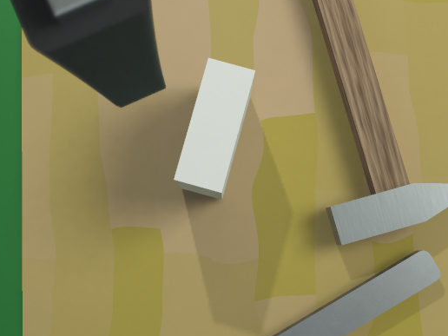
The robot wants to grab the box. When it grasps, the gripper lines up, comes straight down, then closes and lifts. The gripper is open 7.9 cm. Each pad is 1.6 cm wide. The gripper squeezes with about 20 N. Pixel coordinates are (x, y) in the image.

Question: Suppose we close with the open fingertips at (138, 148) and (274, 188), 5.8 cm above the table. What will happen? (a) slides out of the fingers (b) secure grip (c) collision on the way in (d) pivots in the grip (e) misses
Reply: b
